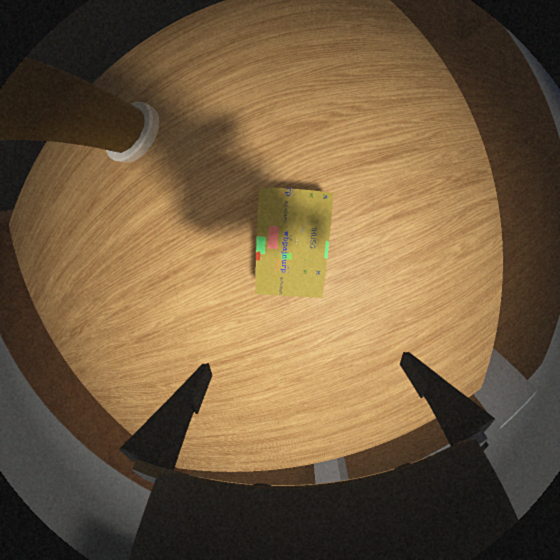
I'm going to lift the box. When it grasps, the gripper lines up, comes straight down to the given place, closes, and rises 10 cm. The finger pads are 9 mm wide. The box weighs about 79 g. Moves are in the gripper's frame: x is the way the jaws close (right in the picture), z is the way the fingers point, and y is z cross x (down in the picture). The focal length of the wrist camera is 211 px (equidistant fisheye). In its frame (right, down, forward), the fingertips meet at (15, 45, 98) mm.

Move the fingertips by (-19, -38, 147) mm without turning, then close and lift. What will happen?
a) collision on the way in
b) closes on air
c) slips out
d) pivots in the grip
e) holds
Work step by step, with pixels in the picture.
Open fingertips: (230, 247) and (323, 243)
Their height above the table: 22 mm
Way in: a finger hits the box at (327, 242).
Answer: a
